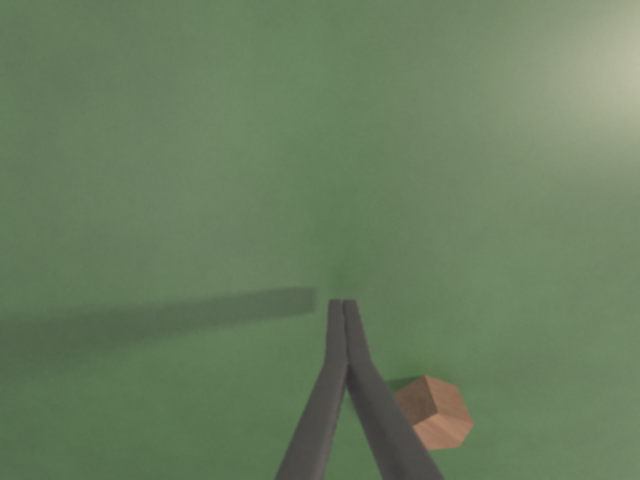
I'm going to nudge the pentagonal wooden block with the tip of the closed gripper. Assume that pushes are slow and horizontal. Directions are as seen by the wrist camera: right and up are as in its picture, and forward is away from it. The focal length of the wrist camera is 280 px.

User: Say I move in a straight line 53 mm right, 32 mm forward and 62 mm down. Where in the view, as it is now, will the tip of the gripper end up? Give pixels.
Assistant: (437, 413)

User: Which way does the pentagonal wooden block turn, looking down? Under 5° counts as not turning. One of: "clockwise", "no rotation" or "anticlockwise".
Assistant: clockwise
